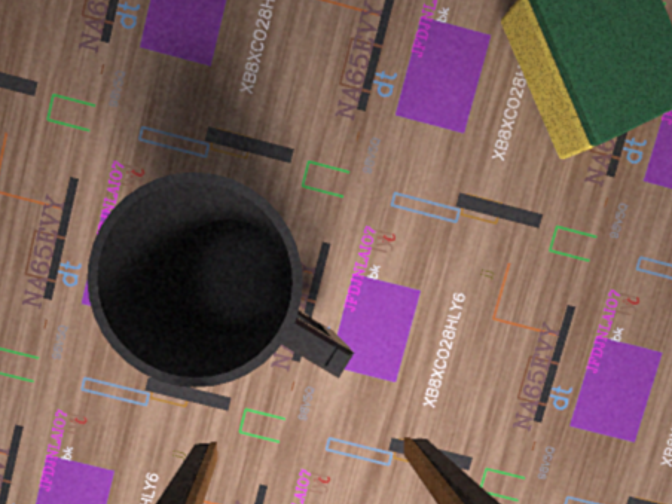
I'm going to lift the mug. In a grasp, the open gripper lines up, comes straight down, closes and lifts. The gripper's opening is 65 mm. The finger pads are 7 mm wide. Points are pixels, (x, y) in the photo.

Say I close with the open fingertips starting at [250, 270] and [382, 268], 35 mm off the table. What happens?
It's held firmly, and lifts cleanly.
